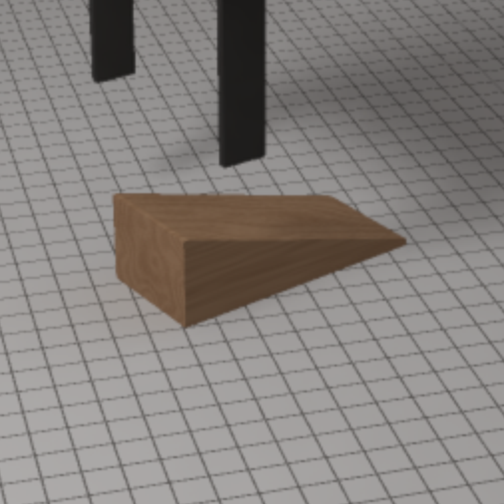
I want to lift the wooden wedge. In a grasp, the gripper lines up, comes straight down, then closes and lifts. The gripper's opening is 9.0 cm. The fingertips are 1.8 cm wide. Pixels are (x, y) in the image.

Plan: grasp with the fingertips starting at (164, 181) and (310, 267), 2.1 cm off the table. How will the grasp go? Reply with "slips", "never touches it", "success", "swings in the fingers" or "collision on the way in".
success
